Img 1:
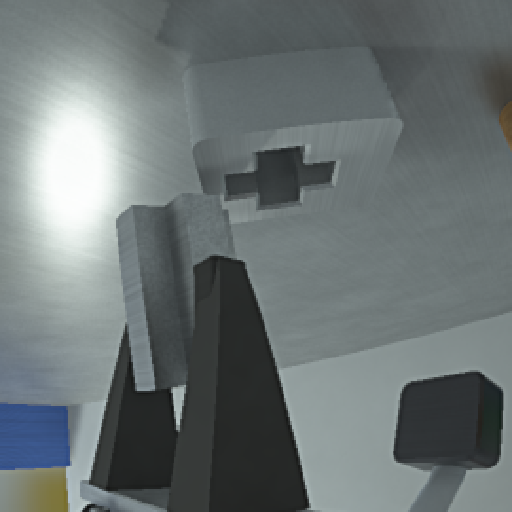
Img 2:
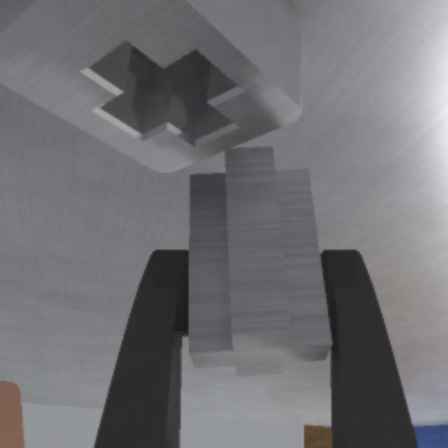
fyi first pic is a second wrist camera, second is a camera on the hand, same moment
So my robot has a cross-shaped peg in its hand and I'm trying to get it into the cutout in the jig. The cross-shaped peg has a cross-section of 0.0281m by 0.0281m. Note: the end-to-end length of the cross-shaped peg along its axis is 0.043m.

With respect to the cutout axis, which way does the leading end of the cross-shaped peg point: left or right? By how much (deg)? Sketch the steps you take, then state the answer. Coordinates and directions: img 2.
Leading end at (249, 185)
30 mm back along its center line: (256, 297)
If it were straight, that would be at (241, 303)
The difference has a component of 12.5 px right
At about 4.52 px/mm, that's 12.5 / 4.52 = 2.8 mm
Its tail end leans asin(2.8 / 30) = 5° that way, so its leading end points left
So: Left, 5°
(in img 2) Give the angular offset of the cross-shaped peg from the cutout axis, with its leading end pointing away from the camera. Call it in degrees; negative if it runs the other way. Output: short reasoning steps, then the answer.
Leading end at (249, 185)
30 mm back along its center line: (256, 297)
If it were straight, that would be at (241, 303)
The difference has a component of 5.6 px towards the camera
At about 1.36 px/mm, that's 5.6 / 1.36 = 4.1 mm
Its tail end leans asin(4.1 / 30) = 8° that way, so its leading end points away from the camera
So: 8
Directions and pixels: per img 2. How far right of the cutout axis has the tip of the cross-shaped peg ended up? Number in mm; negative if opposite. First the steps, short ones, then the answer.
Leading end at (249, 185), cutout at (165, 101)
Gap along the axis ≈ 5.6 mm
Pushed straight in, it lands at (250, 165)
Its miss has a component of 90.7 px right
Scale that way ≈ 4.42 px/mm
Offset = 90.7 / 4.42 = 20.5 mm
So: 20.5
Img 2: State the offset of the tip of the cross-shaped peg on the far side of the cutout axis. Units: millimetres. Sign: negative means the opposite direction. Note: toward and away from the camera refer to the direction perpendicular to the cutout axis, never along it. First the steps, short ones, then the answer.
Img 2: leading end at (249, 185), cutout at (165, 101)
Img 1: leading end at (172, 214), cutout at (280, 181)
Let g be the gap along the axis, d the offset away from img 2's camera, and s the offset to the right in img 2
s ≈ 20.5 mm
In img 2 it looks 15.5 mm out along the axis: 0.8 g + 0.6 d - 0.07 s = 15.5
In img 1 it looks 2.7 mm out along the axis: 0.87 g - 0.39 d + 0.29 s = 2.7
Solving: g = 5.6 mm, d = 20.8 mm
So: 20.8
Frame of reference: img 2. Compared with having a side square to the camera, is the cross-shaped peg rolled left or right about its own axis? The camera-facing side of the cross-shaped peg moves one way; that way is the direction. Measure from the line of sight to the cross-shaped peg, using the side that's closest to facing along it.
Right
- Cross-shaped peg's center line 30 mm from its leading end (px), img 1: (189, 329)
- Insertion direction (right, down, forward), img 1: [-0.08, -0.95, 0.31]
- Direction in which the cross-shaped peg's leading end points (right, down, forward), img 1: [-0.14, -0.98, 0.16]
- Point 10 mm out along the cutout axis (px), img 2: (159, 142)
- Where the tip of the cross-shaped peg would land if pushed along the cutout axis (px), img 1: (171, 195)
